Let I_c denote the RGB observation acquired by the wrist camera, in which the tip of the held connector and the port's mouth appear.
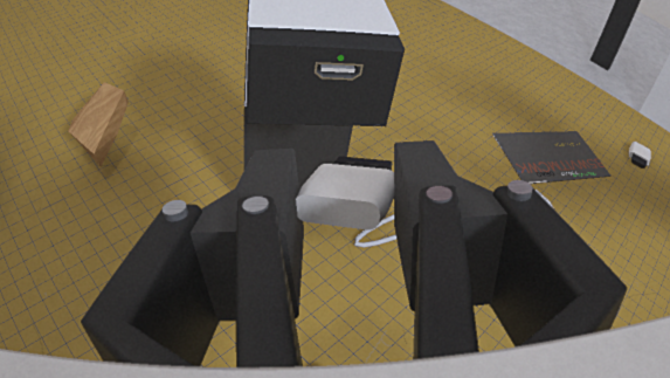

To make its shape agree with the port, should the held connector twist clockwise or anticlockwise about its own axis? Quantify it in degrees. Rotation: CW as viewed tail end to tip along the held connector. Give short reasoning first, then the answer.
Across its tip, its midline runs from [339, 163] to [392, 168]
Matched to the port, that would run from [339, 159] to [391, 172]
So it's rolled about 10° anticlockwise
=> Clockwise, 10°
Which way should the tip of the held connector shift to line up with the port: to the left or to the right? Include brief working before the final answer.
Tip at [365, 166], port at [338, 71]
Gap along the axis ≈ 45.9 mm
Pushed straight in, it lands at [341, 70]
Its miss has a component of 3.6 px to the right
Scale that way ≈ 3.02 px/mm
Offset = 3.6 / 3.02 = 1.2 mm
=> Left
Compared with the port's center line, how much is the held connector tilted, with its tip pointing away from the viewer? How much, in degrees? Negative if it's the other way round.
+27
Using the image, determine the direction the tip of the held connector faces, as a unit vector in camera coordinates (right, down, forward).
[0.22, -0.32, 0.92]
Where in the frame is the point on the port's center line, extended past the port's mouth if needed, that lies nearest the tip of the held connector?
[361, 167]
